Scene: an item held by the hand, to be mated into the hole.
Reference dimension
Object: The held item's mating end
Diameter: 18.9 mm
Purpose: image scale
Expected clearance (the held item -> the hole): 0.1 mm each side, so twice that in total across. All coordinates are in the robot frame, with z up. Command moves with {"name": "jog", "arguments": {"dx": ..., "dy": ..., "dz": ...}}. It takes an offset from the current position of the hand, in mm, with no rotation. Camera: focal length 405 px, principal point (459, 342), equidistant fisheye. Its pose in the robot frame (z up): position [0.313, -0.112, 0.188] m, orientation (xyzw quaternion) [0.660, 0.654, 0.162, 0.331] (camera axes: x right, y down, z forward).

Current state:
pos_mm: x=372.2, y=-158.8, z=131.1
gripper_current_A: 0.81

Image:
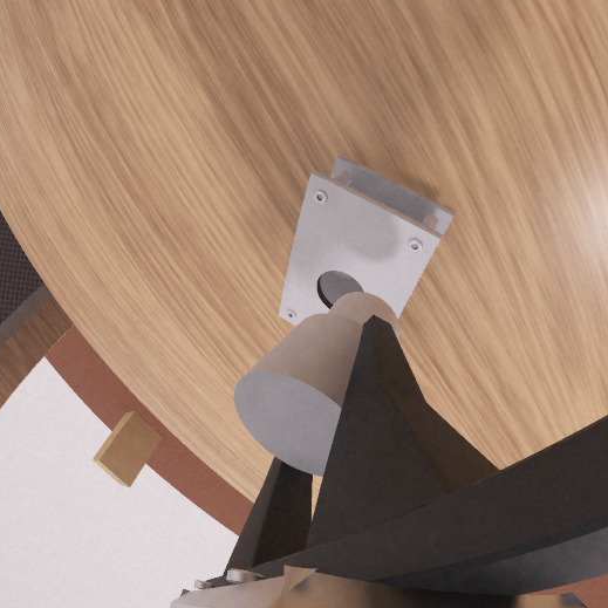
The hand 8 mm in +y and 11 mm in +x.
{"name": "jog", "arguments": {"dx": 11.0, "dy": 8.0, "dz": 0.0}}
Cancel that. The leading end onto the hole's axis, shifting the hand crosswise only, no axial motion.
{"name": "jog", "arguments": {"dx": 10.1, "dy": -23.8, "dz": 0.0}}
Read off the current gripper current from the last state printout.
0.81 A
